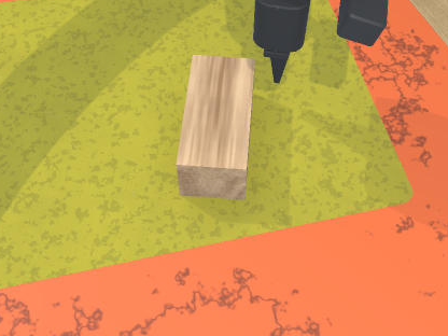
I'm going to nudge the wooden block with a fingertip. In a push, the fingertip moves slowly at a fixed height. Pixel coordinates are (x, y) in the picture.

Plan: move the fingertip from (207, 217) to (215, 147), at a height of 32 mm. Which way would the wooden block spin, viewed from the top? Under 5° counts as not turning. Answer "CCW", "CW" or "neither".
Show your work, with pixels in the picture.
In the picture, it goes mostly up.
The center of mass is at (218, 125). Projected to the push's height, it's at (218, 120).
The push's line passes through the center of mass.
Pushing up, through the center of mass, slides it with almost no turn.
Answer: neither
